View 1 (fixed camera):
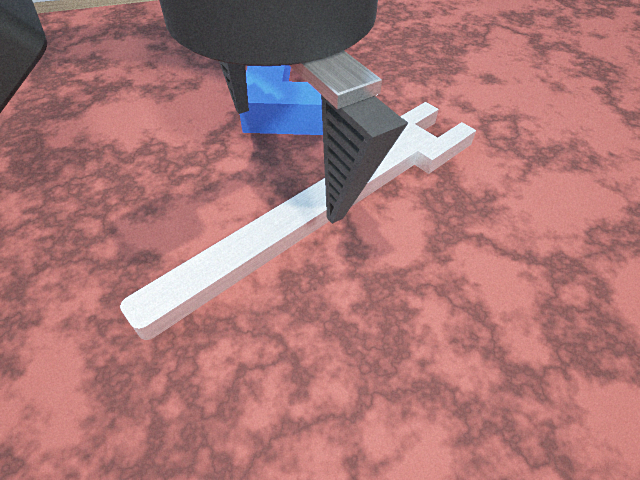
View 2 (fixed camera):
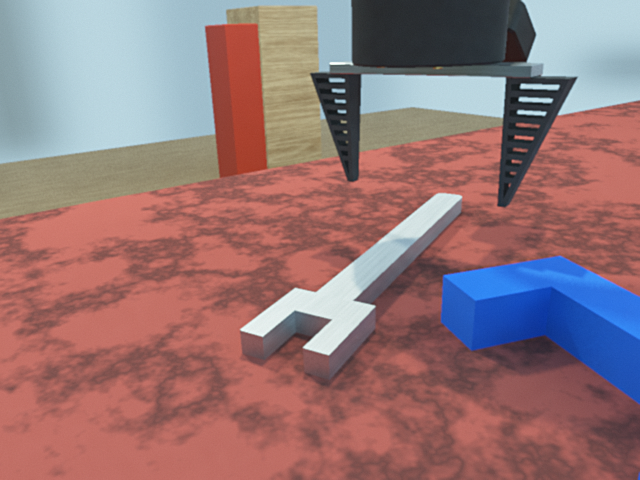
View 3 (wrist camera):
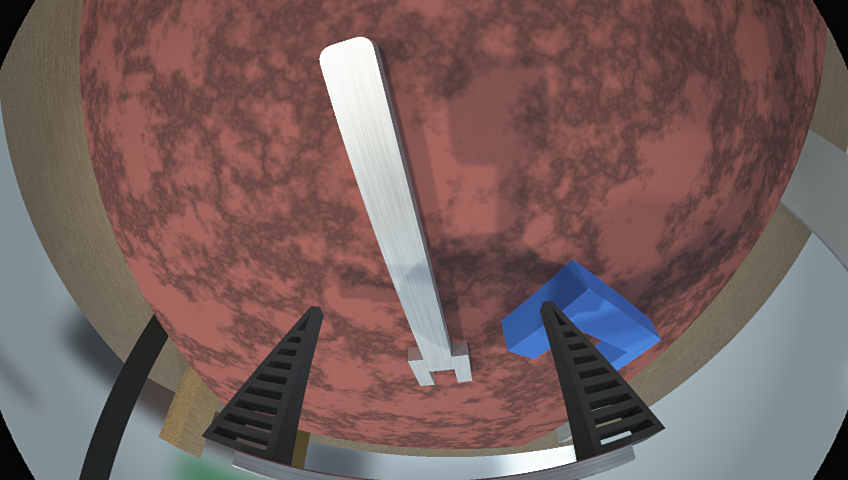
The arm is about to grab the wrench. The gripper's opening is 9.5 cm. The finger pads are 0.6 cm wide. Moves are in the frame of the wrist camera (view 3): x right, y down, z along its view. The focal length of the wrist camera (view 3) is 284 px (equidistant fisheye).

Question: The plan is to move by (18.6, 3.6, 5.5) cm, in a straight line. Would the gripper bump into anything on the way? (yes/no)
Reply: yes

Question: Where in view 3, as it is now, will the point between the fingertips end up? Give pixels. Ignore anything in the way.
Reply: (656, 320)

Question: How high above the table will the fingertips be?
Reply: 1.8 cm
